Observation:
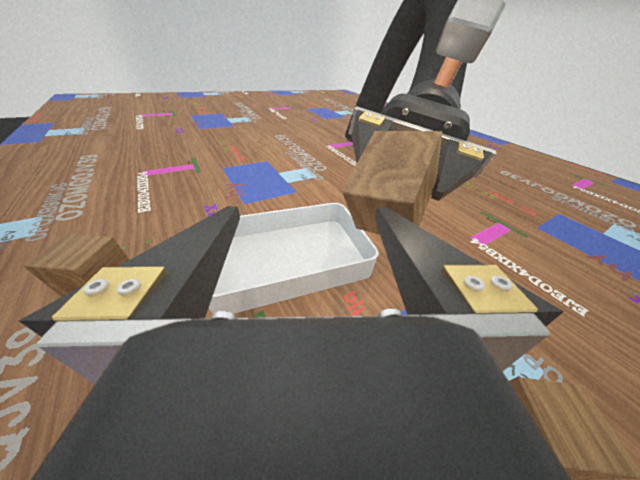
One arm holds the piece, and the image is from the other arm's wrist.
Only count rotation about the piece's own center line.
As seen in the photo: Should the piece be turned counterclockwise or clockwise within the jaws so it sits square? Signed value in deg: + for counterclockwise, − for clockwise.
-20
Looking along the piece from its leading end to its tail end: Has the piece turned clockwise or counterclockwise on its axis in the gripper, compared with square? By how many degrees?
Counterclockwise, 20°
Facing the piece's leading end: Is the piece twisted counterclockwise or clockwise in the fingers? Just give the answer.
Counterclockwise
